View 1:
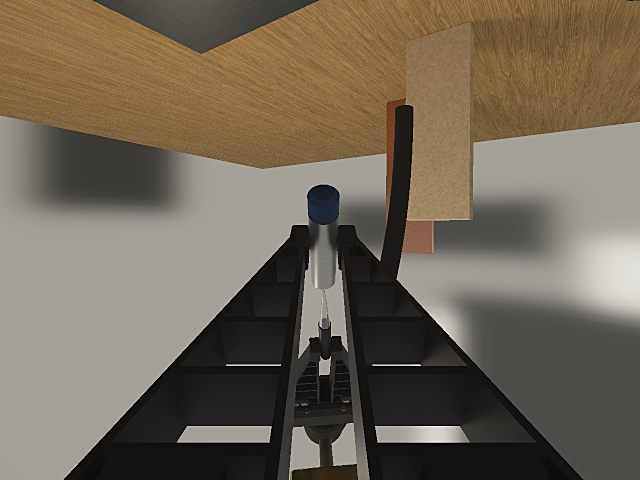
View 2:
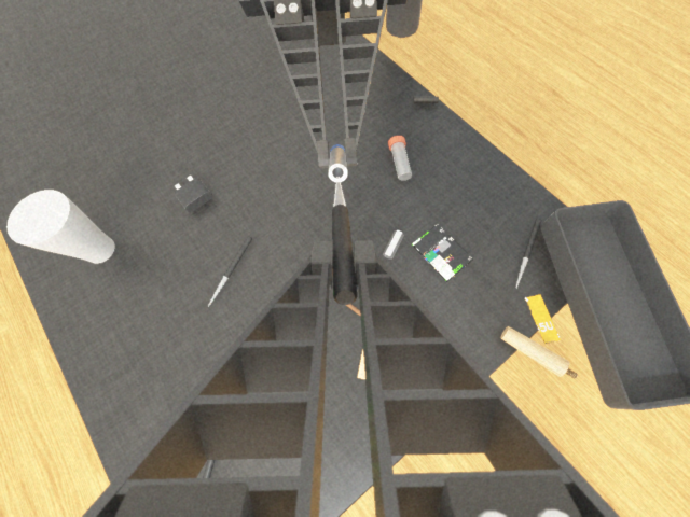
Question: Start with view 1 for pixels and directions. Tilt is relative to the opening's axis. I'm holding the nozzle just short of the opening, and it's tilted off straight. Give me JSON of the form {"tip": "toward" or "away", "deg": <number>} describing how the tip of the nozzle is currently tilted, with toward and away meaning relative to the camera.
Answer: {"tip": "toward", "deg": 4}
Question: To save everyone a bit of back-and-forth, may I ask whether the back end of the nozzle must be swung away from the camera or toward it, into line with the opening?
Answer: Toward
